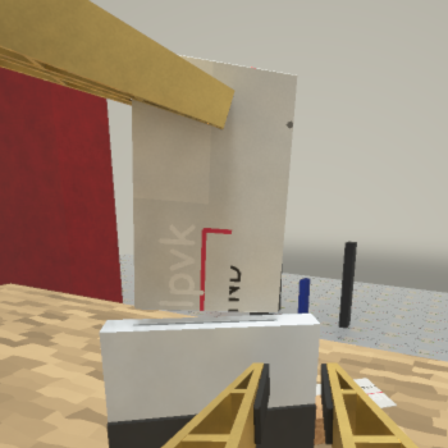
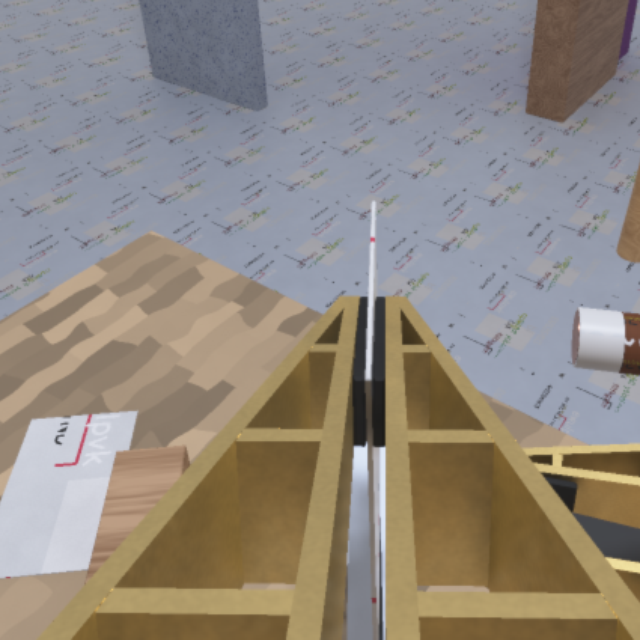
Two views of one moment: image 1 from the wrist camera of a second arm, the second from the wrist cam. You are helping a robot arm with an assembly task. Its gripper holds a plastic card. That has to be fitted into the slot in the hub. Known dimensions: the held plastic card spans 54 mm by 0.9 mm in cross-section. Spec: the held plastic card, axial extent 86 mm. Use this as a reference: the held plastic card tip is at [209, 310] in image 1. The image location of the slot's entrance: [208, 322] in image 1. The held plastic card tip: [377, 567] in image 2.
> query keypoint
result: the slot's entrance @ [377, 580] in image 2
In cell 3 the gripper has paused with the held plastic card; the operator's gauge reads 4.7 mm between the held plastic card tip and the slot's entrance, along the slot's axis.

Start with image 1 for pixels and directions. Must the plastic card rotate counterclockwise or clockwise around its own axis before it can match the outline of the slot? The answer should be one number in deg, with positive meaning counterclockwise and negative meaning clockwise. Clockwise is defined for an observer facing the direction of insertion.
2
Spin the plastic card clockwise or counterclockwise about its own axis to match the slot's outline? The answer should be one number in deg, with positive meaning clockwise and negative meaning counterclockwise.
-2
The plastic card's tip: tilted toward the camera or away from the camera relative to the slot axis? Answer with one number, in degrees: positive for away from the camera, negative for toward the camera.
0
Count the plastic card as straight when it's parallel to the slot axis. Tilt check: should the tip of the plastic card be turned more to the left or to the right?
right
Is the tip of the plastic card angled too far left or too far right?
Too far left
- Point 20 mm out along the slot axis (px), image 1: [207, 272]
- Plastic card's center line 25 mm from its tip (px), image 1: [211, 246]
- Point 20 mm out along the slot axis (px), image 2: [377, 531]
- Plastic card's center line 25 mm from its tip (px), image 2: [376, 498]
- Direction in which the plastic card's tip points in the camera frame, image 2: [0.02, 0.87, 0.49]
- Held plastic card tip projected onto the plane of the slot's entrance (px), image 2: [377, 578]
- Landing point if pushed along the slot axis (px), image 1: [209, 322]
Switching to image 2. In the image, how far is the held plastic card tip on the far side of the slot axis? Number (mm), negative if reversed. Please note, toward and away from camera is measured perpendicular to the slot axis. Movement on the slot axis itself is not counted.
0.5
